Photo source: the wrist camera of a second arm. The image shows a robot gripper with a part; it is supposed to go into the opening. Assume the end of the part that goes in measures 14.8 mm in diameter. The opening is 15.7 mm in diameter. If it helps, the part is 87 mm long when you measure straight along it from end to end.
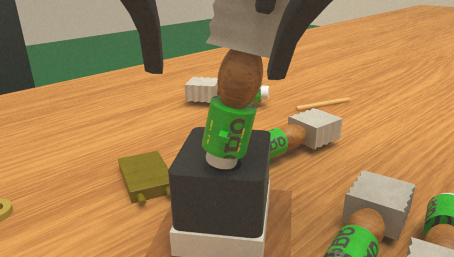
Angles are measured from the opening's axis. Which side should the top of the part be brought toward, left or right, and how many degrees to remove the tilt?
Left, 12.3°

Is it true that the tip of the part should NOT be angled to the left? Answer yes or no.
yes
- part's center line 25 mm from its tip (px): (232, 112)

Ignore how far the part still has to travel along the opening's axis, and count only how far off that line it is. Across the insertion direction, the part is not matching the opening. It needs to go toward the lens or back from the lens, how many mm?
Back from the lens, 4.0 mm.
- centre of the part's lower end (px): (220, 161)
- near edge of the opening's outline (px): (225, 172)
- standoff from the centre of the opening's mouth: 3.8 mm
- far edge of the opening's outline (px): (225, 156)
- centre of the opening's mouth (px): (225, 164)
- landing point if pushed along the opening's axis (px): (221, 168)
